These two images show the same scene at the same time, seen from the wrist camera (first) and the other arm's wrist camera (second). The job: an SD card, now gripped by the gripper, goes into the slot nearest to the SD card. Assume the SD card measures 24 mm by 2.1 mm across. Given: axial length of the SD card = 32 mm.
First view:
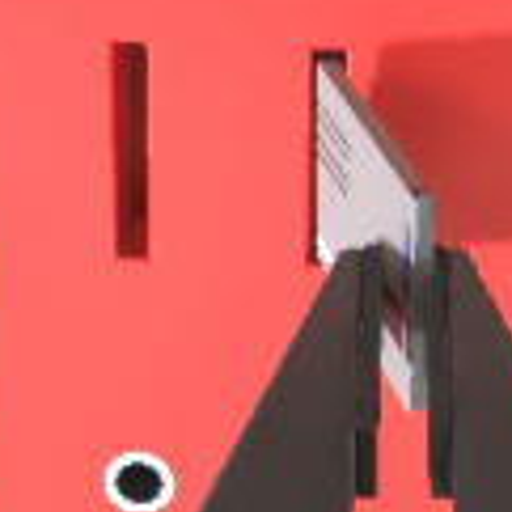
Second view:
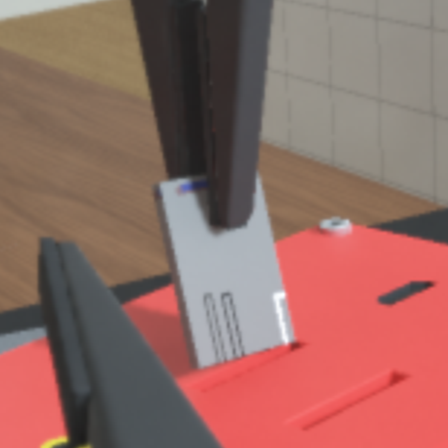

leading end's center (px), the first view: [326, 160]
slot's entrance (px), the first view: [327, 161]
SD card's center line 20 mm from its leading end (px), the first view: [382, 248]
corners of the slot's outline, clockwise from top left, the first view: [312, 49], [347, 50], [341, 267], [308, 266]
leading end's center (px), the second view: [244, 355]
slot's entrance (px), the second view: [248, 364]
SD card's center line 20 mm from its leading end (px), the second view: [219, 242]
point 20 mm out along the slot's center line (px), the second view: [241, 255]
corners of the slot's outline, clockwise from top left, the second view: [187, 385], [290, 338], [306, 343], [203, 391]
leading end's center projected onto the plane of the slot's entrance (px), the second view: [245, 365]
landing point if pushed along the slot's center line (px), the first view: [327, 154]

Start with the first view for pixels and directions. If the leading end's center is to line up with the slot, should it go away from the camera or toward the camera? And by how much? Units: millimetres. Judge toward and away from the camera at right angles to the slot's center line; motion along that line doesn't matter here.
away, 0.8 mm

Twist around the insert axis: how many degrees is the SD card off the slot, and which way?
2.0°, counterclockwise

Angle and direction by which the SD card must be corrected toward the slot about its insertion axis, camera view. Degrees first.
2.0° clockwise

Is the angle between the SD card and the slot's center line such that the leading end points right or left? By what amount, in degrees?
left, 19.6 deg

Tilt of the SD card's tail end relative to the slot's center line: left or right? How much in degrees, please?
right, 19.6 deg

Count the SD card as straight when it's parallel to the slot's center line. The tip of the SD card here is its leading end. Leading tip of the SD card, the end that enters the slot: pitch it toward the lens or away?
Away

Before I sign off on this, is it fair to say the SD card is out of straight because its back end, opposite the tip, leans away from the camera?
Yes
